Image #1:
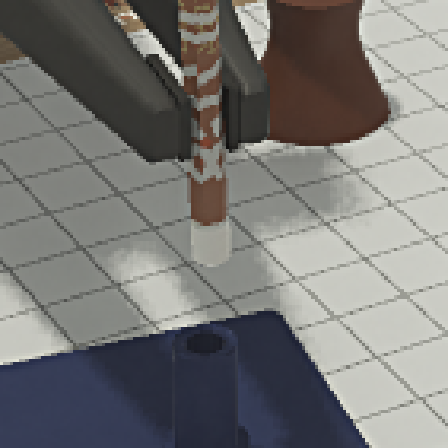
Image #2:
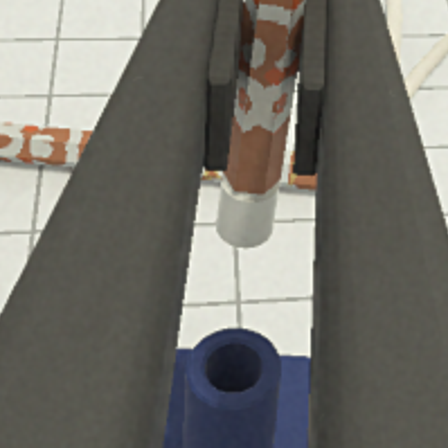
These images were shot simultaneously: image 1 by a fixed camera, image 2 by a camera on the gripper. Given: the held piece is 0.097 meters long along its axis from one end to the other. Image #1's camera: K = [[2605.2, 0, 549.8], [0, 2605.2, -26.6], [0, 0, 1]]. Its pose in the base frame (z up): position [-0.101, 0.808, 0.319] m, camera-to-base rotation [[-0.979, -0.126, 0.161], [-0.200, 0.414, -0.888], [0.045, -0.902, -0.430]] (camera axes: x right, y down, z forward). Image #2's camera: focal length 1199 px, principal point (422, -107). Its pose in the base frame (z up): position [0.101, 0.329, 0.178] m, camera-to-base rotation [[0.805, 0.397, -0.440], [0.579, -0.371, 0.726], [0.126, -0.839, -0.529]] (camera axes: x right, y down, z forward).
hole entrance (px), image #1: (205, 341)
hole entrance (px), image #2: (234, 365)

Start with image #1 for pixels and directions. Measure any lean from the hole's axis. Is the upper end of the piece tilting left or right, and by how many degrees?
Left, 2 degrees
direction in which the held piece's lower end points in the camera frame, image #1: [-0.02, 0.87, 0.49]
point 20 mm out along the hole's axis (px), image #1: (203, 251)
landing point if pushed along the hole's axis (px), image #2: (236, 338)
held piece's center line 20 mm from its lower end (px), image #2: (260, 110)
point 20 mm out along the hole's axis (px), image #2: (241, 263)

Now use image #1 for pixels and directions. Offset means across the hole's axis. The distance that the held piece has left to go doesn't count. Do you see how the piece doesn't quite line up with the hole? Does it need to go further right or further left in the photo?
It needs to go further left.
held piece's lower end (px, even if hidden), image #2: (243, 232)
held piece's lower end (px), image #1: (211, 258)
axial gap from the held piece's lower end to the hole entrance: 21 mm
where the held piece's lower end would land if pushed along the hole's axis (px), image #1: (212, 352)

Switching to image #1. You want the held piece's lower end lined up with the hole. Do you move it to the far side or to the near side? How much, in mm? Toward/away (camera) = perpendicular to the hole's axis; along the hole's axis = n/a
4 mm to the far side

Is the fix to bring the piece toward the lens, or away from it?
Away from the lens, 4 mm.
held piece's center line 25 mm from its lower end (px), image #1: (205, 145)

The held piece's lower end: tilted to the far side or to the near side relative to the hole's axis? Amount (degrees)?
3° to the far side

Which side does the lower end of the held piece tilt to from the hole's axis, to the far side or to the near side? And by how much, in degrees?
3° to the far side
